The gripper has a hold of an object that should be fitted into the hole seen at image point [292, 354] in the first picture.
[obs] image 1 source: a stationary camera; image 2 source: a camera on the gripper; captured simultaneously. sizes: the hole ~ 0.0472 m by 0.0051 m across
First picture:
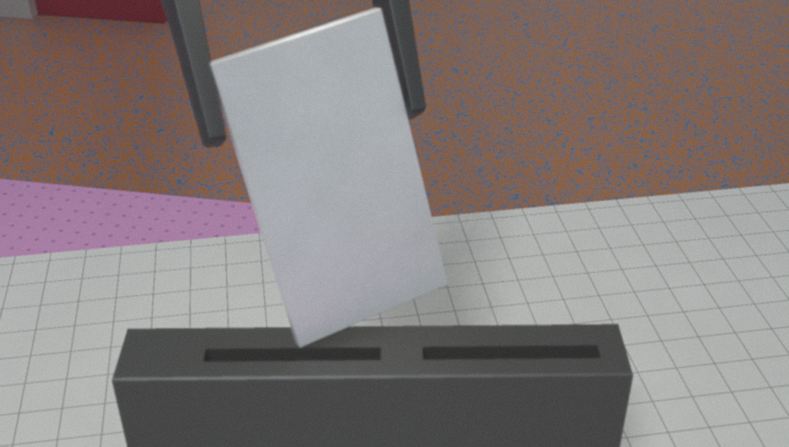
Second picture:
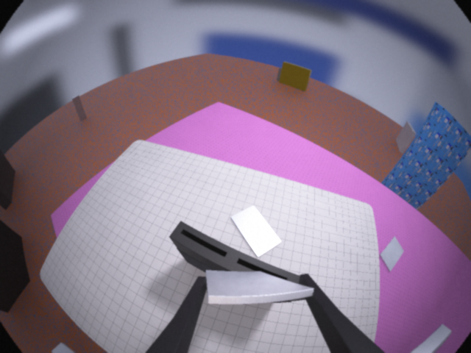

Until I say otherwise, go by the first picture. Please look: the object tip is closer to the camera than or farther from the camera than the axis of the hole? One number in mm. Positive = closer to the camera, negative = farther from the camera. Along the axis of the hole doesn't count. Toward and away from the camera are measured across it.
-11

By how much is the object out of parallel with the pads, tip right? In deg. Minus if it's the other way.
12.1

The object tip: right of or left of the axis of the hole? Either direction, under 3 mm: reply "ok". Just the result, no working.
Right

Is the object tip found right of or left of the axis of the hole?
Right

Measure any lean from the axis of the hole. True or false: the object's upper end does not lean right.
true

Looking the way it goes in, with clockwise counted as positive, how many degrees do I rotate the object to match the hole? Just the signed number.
+25.4

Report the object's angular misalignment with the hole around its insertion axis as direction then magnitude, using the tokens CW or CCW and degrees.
CCW 25.4

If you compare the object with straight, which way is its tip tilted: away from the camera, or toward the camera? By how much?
Toward the camera, 14.4 degrees

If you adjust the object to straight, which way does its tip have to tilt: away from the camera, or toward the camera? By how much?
Away from the camera, 14.4 degrees
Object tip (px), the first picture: (373, 313)
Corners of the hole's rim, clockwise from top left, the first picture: (205, 348), (380, 347), (380, 360), (202, 361)
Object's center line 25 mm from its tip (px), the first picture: (350, 232)
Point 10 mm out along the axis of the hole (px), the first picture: (290, 326)
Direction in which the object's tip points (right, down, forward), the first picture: [0.24, 0.90, 0.37]
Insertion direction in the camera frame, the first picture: [0.01, 0.81, 0.58]
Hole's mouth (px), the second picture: (262, 271)
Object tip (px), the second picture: (233, 273)
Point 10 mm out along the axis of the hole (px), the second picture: (264, 268)
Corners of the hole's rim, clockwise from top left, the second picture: (238, 257), (287, 277), (285, 283), (236, 262)
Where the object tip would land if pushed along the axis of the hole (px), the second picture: (233, 274)
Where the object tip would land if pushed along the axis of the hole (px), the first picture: (373, 321)
